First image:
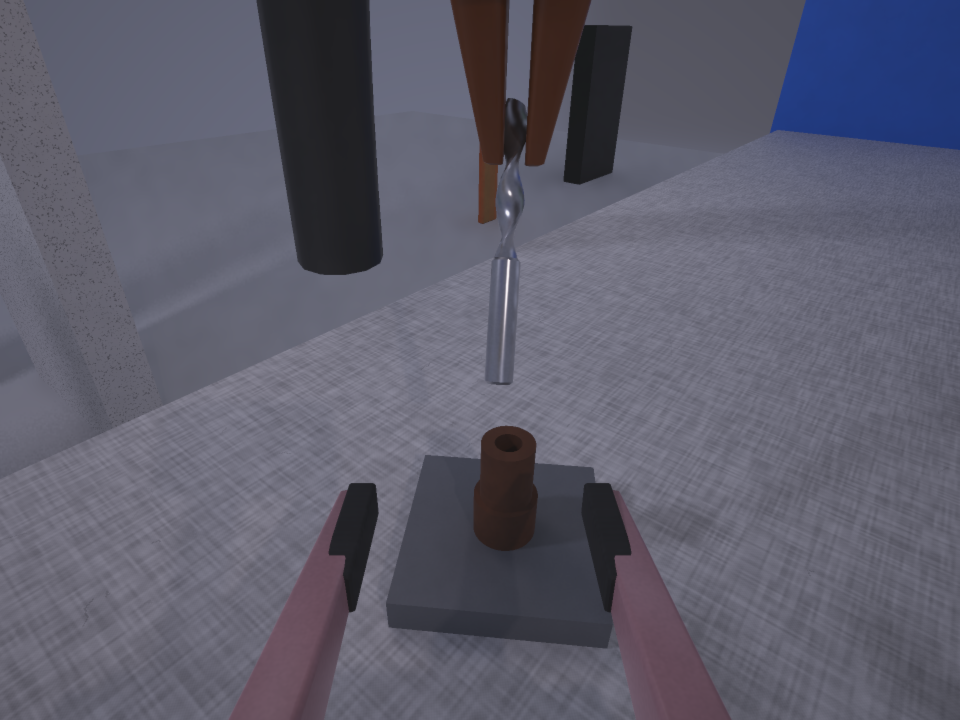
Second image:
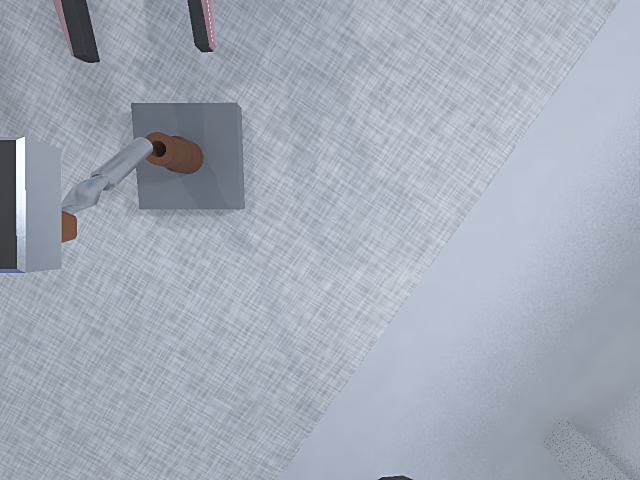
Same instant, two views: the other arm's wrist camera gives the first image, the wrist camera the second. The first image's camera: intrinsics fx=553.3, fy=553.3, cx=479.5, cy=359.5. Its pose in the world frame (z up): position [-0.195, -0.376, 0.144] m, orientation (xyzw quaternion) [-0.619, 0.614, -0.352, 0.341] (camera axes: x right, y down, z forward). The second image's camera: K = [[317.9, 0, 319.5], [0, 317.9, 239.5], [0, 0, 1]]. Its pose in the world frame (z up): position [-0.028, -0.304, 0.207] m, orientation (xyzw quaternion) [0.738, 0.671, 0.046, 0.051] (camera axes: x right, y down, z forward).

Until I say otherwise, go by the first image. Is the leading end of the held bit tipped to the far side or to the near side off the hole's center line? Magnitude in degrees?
near side, 30°
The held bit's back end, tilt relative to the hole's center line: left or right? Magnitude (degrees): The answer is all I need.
right, 1°
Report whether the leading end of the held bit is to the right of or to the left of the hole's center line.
left
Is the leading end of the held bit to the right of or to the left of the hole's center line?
left
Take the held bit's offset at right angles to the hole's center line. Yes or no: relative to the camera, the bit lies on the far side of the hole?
Yes
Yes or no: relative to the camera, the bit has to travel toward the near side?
Yes
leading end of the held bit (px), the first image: [498, 384]
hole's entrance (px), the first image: [508, 442]
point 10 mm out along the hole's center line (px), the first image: [510, 417]
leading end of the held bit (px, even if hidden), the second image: [144, 145]
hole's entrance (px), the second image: [157, 148]
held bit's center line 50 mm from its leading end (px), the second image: [80, 200]
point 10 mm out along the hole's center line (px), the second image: [147, 145]
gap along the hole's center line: 2.08 cm
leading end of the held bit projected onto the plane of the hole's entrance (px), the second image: [165, 151]
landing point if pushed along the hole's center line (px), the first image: [496, 439]
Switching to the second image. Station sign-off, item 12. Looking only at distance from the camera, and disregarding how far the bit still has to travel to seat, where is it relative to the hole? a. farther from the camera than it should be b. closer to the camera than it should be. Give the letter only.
b
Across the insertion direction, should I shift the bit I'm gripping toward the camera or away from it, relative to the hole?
I should shift it away from the camera.
